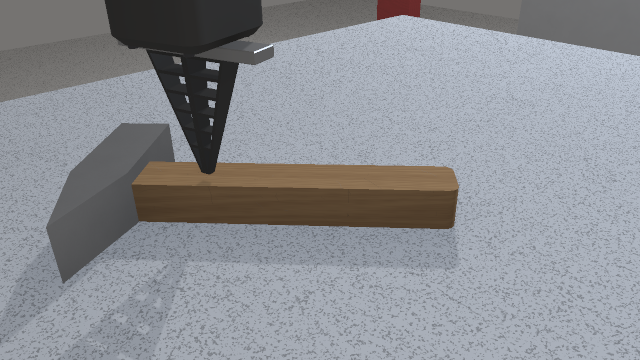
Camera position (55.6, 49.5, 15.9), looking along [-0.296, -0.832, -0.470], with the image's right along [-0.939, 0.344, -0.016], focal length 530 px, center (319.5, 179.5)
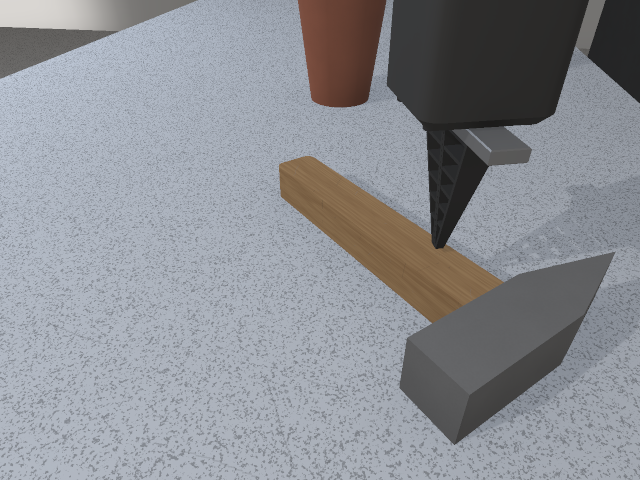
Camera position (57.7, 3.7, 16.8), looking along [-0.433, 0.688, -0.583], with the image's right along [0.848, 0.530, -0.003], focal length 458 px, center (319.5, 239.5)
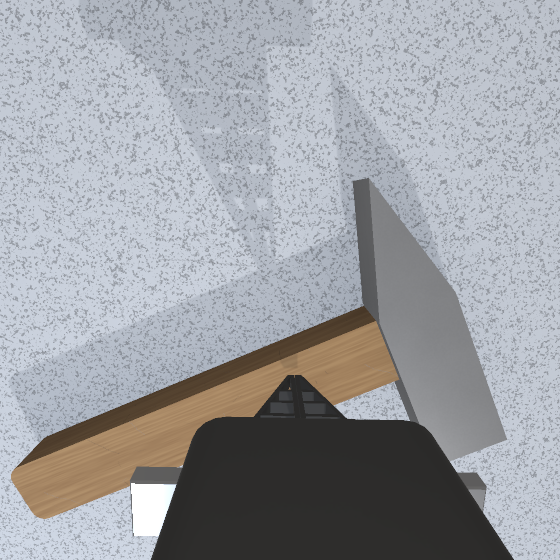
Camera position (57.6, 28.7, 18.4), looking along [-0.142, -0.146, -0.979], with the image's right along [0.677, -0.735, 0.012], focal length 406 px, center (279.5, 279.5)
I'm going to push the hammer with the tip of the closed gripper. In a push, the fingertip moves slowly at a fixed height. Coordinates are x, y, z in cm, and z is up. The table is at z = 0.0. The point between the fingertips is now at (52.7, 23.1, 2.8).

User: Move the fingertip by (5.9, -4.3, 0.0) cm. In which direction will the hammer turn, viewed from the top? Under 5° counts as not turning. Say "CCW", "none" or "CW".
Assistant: none

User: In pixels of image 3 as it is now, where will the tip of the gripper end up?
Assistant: (467, 347)
